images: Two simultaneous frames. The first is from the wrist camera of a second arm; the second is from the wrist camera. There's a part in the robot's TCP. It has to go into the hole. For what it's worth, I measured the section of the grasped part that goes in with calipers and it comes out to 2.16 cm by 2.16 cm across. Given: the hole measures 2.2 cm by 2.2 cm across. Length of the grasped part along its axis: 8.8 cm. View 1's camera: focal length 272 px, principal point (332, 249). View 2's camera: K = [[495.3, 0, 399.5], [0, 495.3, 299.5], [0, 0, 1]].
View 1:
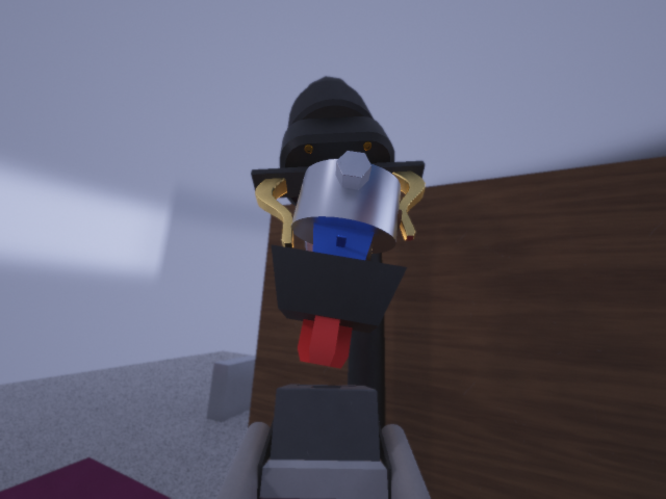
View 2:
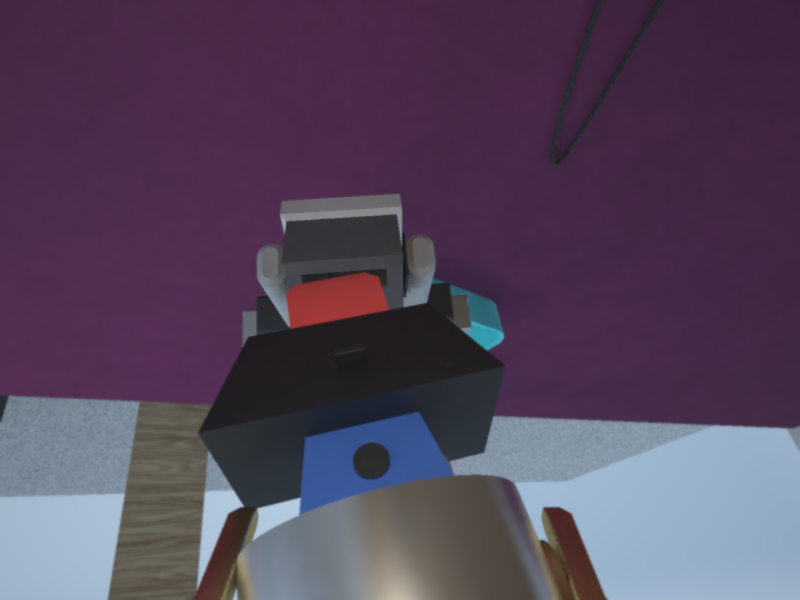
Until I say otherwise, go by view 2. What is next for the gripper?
Swing the part's tail end 9 deg left, pivoting on its tip. Shift the part 3.5 mm right and 7.5 mm to the far side. Then push it straight in.

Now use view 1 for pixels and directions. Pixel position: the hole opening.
(326, 386)

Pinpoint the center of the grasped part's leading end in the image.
(320, 364)

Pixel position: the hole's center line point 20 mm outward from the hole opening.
(328, 328)

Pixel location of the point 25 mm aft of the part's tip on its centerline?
(331, 302)

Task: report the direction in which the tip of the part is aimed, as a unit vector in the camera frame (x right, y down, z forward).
[-0.17, 0.90, -0.39]

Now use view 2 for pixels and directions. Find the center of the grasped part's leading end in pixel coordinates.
(334, 302)

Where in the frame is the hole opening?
(347, 302)

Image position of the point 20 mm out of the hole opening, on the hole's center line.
(349, 359)

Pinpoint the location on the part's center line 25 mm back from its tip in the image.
(352, 382)

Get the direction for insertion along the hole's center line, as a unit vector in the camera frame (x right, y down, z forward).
[-0.09, -0.71, 0.70]

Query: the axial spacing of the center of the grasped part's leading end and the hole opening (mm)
7.3

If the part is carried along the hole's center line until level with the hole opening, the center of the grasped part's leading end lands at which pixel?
(334, 282)

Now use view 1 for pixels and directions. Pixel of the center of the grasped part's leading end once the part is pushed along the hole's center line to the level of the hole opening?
(319, 385)
